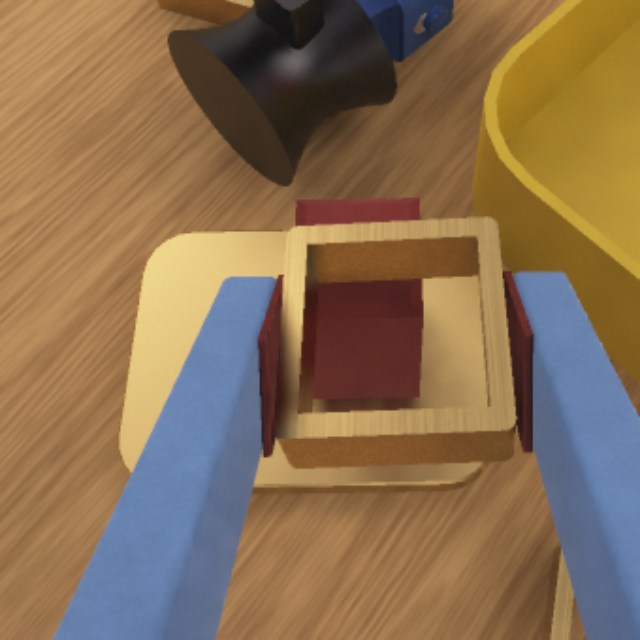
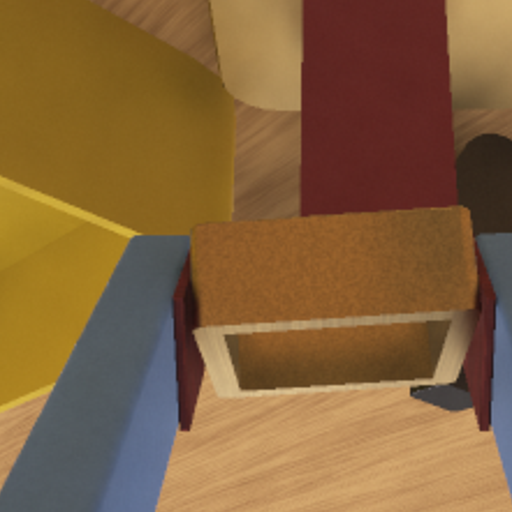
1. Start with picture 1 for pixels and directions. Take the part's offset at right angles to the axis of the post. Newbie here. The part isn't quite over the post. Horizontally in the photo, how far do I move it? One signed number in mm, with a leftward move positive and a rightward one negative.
+6 mm

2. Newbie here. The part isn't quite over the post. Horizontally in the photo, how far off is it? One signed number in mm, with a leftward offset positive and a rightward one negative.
-6 mm

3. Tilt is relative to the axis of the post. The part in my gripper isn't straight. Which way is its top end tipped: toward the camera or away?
Away from the camera.

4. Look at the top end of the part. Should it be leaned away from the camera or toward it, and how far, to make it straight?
Toward the camera, 6 degrees

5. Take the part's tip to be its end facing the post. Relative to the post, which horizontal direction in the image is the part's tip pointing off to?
Right

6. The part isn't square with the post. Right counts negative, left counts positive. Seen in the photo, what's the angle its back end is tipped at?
4°

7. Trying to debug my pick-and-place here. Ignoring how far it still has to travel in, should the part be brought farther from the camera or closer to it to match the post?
Farther

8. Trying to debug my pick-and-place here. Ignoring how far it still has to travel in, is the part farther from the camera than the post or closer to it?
Closer

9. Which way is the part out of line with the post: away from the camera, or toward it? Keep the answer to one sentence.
It is out of line toward the camera.
